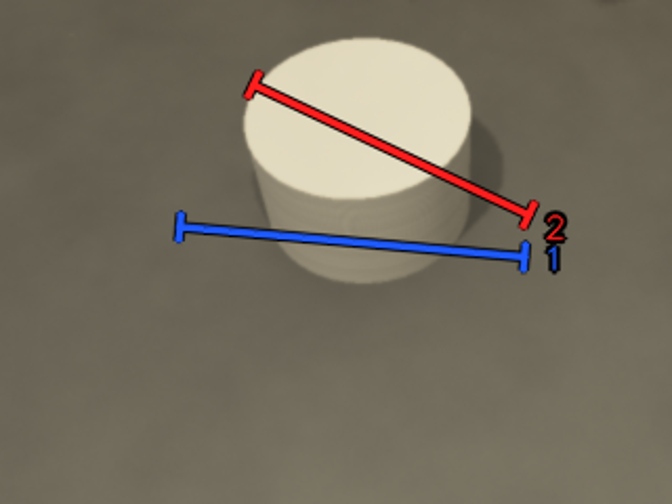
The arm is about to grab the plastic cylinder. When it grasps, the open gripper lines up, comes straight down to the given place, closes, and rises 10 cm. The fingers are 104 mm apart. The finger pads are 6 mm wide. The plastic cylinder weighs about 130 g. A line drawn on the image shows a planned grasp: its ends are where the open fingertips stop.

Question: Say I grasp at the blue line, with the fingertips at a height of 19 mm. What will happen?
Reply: It slips out as the fingers close.
